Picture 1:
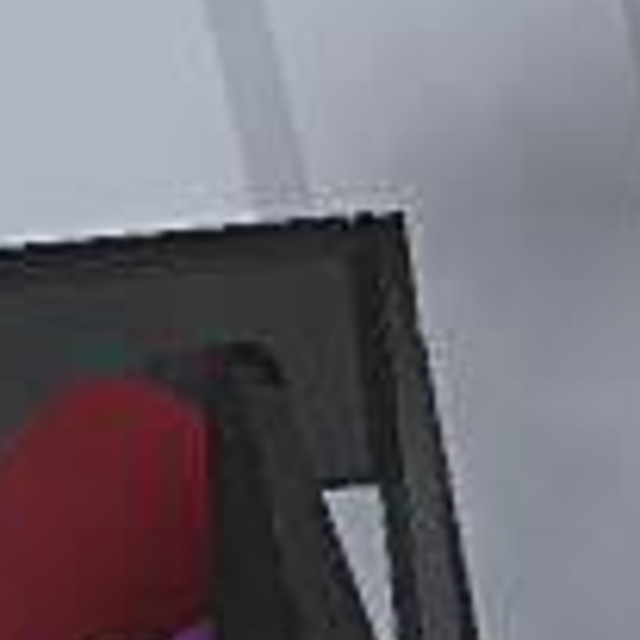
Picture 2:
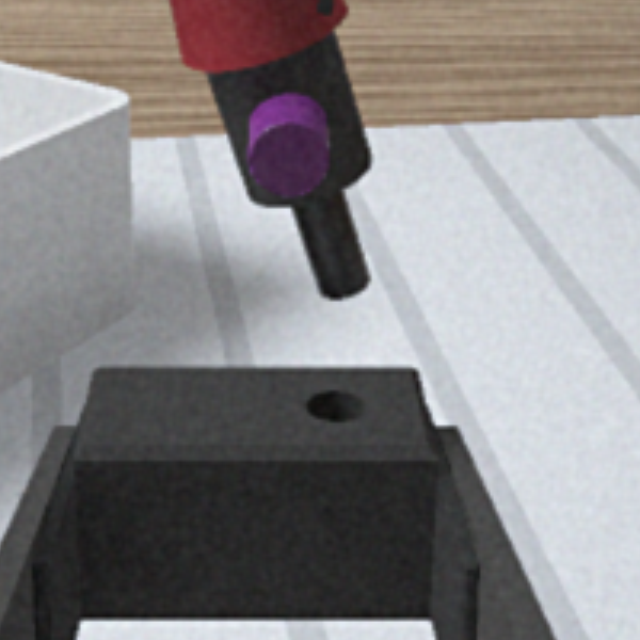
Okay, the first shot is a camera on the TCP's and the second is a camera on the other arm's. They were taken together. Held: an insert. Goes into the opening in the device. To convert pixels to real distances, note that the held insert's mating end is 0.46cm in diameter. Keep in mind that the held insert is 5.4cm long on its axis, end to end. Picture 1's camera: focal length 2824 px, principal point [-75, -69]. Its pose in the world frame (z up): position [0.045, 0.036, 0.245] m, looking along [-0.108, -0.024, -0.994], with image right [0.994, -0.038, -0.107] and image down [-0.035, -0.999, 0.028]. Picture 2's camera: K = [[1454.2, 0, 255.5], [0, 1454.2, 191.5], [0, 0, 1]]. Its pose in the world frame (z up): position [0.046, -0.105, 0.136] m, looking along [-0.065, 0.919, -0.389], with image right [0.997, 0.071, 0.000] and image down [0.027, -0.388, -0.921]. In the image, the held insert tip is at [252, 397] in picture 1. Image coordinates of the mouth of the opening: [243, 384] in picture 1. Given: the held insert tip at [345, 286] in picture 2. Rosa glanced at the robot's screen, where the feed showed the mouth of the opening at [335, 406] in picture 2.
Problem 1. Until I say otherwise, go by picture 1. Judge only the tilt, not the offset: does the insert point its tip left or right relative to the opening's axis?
Right
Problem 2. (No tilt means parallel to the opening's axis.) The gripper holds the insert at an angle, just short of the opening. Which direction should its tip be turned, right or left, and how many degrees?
Left, 16.7 degrees
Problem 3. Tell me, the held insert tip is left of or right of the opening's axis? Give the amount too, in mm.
Right, 1 mm
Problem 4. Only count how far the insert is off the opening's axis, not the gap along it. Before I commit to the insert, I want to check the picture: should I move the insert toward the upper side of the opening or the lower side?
Move it toward the lower side in the picture.
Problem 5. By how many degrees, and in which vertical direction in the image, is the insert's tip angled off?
4.6° up
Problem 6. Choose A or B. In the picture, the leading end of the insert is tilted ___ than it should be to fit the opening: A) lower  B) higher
B
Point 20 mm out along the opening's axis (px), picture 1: [244, 447]
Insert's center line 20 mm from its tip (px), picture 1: [142, 493]
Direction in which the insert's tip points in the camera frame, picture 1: [0.39, -0.09, 0.92]
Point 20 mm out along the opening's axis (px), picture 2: [340, 190]
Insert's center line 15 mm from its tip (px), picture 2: [294, 127]
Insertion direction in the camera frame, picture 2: [0.00, 0.93, 0.38]
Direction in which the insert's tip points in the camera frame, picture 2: [0.29, 0.87, 0.40]
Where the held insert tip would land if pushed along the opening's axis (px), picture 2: [342, 399]
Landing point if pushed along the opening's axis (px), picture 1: [251, 365]
